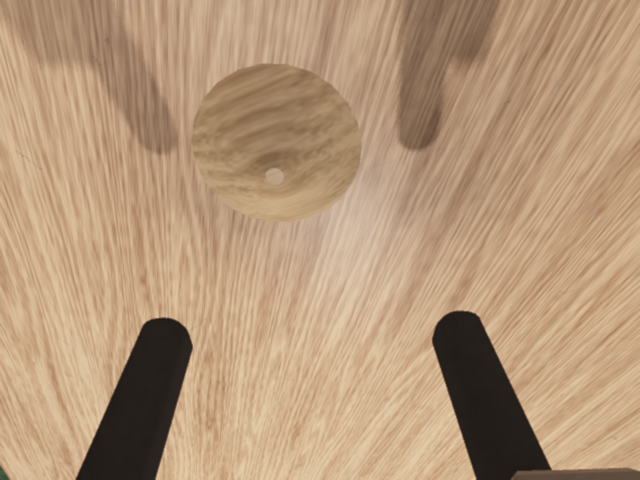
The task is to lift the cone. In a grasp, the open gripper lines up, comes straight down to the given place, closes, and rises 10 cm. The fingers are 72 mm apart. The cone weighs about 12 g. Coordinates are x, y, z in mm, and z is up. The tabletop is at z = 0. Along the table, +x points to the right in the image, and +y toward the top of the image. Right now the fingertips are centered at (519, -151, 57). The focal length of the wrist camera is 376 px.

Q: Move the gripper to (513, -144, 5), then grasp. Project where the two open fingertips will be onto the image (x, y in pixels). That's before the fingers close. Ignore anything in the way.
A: (205, 216) and (385, 213)

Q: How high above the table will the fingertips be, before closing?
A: 5 mm

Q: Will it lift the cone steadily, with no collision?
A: No.

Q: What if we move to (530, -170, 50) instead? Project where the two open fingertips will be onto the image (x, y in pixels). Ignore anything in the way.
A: (239, 351) and (447, 346)

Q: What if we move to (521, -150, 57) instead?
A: (199, 332) and (439, 326)

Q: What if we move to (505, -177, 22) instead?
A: (192, 305) and (365, 301)

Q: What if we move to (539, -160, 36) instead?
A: (268, 301) and (467, 296)
